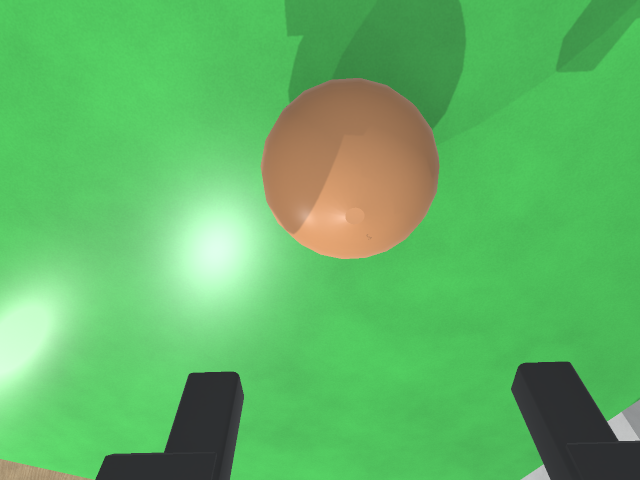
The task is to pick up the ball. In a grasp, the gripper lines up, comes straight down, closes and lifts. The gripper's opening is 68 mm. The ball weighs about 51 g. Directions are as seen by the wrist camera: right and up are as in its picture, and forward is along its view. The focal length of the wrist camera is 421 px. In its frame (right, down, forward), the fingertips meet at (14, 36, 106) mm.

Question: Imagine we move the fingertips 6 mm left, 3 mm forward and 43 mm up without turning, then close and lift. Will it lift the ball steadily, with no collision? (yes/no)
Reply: no

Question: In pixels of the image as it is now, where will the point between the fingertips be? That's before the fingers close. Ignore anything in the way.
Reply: (353, 210)

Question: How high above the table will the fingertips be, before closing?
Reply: 54 mm

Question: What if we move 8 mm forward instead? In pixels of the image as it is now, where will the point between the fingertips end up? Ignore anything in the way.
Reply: (372, 371)

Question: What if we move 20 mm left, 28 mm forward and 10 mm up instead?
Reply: (301, 320)

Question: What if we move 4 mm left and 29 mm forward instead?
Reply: (351, 351)

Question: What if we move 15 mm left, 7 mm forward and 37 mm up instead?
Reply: (317, 234)
